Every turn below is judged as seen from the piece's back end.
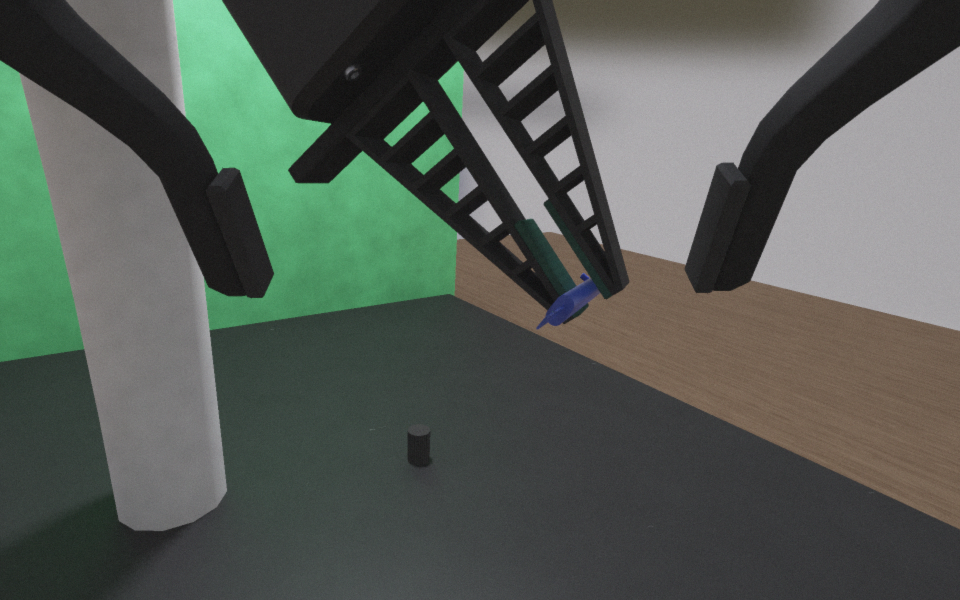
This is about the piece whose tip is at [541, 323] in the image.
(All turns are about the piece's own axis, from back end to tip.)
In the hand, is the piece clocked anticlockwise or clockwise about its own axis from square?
Clockwise

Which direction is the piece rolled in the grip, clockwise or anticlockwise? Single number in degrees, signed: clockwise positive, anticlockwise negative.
18.1
